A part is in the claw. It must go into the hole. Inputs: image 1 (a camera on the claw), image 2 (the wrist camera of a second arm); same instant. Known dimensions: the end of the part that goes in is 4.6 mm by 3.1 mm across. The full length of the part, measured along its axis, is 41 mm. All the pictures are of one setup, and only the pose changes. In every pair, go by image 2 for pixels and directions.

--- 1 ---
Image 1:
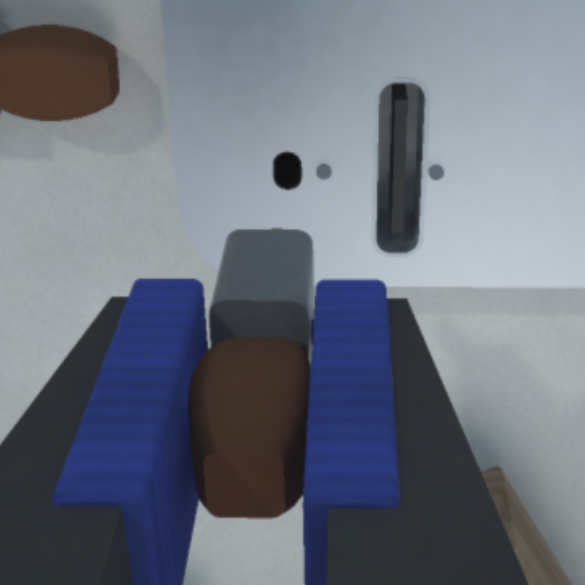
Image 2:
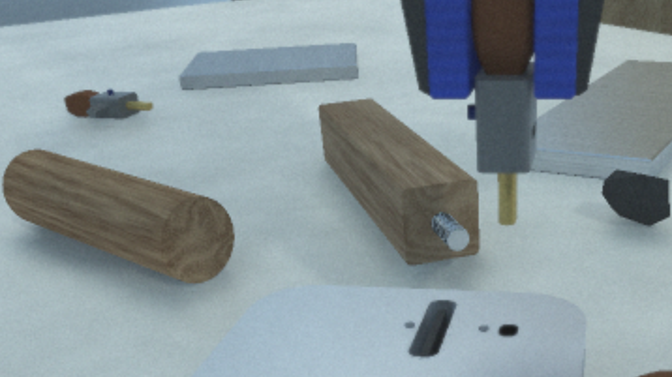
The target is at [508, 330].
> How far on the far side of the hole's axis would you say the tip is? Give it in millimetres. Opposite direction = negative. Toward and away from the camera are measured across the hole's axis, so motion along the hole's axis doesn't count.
0.0
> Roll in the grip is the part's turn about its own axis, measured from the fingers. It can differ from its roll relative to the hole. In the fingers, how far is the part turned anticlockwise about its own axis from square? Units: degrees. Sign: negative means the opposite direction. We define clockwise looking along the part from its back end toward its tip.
0
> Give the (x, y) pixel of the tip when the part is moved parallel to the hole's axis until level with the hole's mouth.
[508, 330]

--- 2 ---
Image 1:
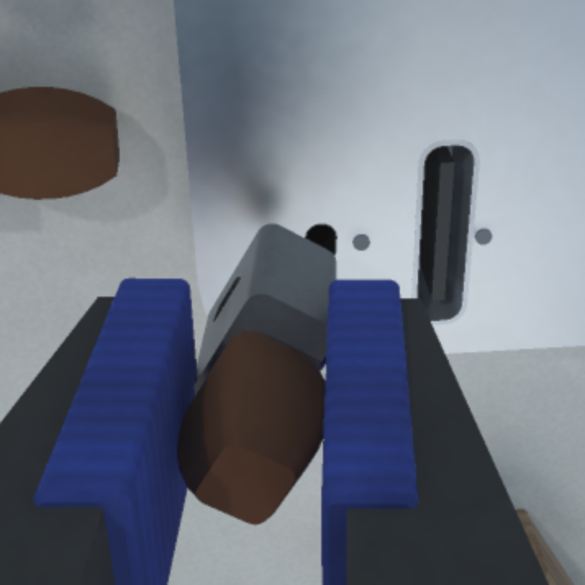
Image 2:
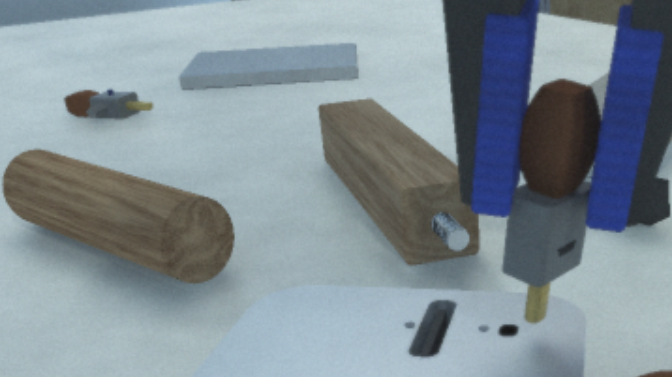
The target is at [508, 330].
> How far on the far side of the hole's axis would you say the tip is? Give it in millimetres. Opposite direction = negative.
-2.9
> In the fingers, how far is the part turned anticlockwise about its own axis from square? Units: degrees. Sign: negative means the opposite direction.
-30
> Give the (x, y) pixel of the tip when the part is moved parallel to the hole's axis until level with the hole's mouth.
[534, 337]

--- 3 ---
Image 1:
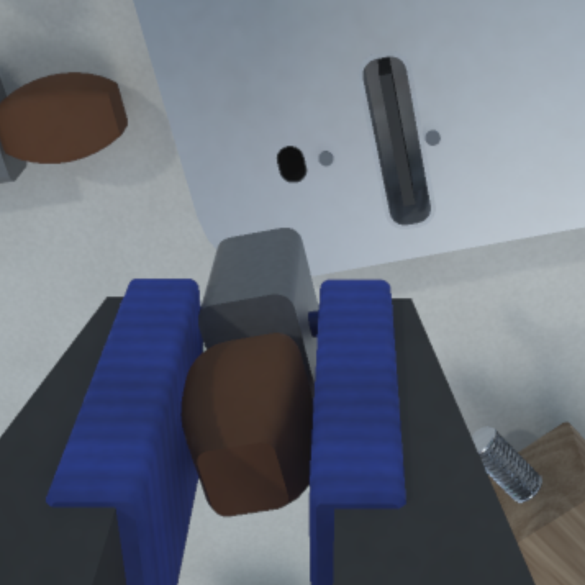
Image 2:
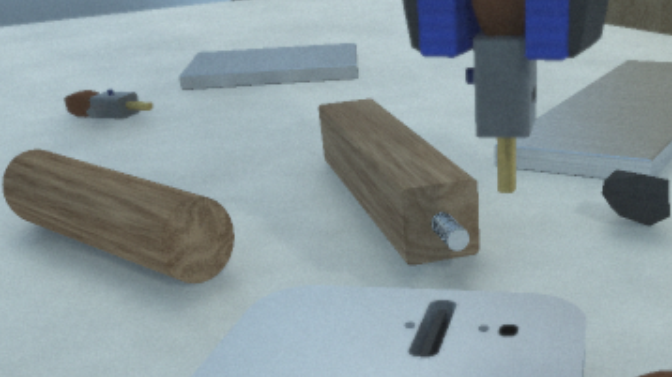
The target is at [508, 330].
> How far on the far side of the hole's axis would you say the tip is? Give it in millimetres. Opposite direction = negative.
-0.1
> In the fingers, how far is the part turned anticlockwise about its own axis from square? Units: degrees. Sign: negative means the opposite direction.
12
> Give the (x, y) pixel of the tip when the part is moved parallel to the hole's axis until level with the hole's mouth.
[508, 330]

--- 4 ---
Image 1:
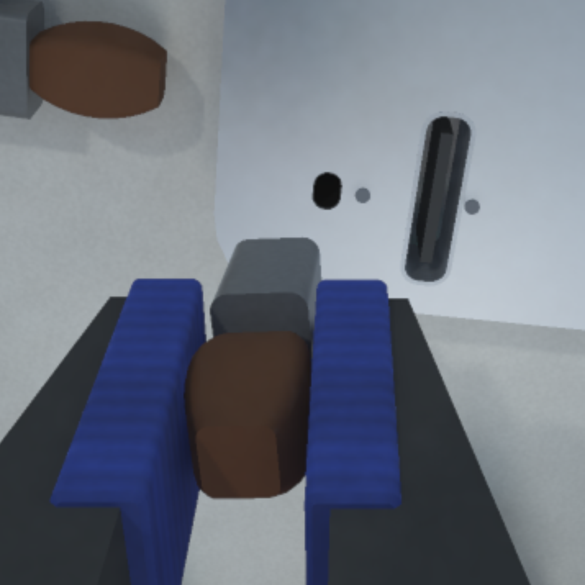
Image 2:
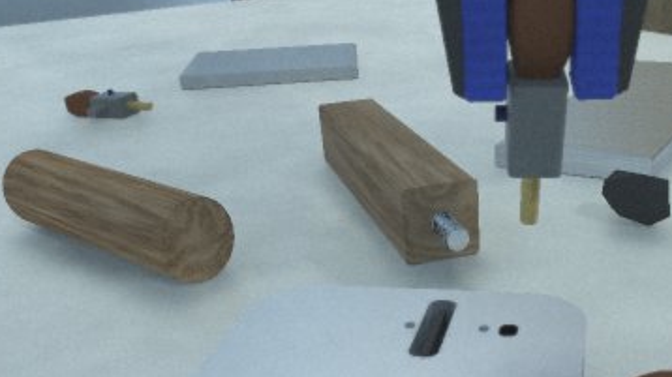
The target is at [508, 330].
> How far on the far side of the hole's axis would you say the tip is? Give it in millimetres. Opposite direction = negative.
-0.4
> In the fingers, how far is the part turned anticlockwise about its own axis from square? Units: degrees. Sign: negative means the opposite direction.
4
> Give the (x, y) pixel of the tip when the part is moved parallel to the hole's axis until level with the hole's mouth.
[527, 331]
